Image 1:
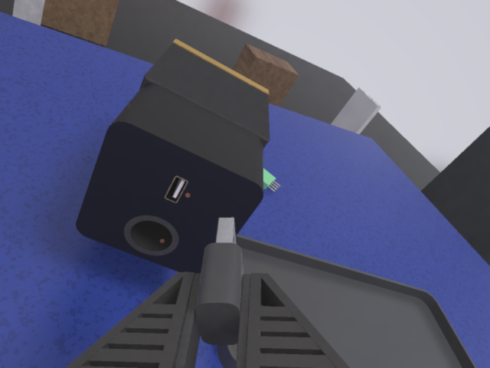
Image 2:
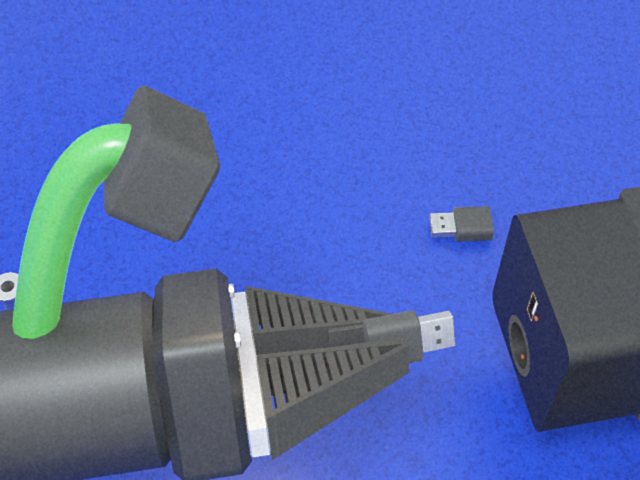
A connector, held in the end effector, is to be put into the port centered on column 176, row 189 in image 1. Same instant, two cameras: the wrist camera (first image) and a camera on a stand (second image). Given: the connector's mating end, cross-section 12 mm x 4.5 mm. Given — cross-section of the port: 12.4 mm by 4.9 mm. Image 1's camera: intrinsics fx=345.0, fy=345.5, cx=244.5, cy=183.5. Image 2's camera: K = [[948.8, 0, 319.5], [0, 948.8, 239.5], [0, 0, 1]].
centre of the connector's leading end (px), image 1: x=227, y=231
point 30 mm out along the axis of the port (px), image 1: x=158, y=241
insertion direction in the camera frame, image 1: [0.04, -0.58, 0.82]
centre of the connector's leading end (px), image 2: x=452, y=328
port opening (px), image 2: x=532, y=306
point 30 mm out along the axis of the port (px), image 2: x=455, y=319
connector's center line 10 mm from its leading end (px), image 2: x=424, y=334
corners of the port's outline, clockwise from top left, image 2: x=533, y=292, x=537, y=303, x=531, y=320, x=527, y=309
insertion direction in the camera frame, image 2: [0.98, -0.15, 0.10]
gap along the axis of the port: 37.8 mm
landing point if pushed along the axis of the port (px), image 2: x=557, y=310
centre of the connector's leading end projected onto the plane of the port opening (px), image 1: x=235, y=164
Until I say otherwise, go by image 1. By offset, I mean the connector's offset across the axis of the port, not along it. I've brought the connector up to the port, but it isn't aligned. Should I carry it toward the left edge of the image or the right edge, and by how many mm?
The left edge, 20.7 mm
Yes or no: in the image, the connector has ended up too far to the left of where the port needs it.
No
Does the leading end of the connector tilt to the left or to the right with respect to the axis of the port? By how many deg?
1.5° left
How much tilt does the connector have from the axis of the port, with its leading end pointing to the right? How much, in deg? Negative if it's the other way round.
-1.5
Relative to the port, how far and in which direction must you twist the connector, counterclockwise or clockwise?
Twist it 30.5° clockwise.
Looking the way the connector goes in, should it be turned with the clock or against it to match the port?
With it
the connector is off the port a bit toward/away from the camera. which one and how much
toward, 18.7 mm
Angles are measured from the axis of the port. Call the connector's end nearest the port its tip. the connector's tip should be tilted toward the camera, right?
no
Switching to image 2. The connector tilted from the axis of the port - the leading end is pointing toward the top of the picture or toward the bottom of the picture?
up
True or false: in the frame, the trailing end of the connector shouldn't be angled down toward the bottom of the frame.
True
